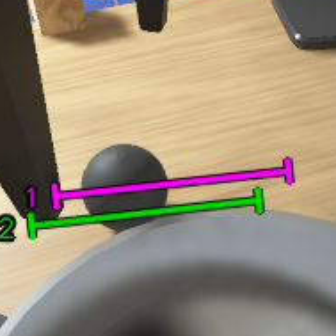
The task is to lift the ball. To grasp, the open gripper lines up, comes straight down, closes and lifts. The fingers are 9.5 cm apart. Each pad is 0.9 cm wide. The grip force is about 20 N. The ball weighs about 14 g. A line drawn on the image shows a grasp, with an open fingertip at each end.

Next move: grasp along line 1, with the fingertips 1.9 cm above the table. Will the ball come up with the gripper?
Yes.
